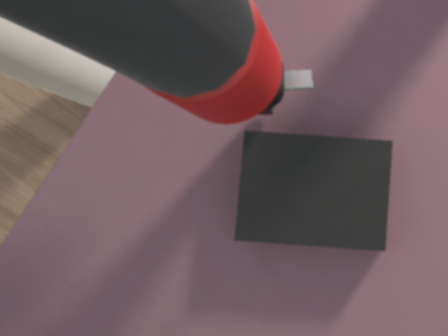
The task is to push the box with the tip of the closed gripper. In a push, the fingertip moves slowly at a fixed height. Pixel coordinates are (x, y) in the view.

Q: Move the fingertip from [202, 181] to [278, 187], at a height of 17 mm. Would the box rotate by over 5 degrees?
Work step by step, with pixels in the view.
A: In the view, it goes mostly right.
The center of mass is at [315, 190].
The push's line passes through the center of mass.
Pushing right, through the center of mass, slides it with almost no turn.
Answer: No.
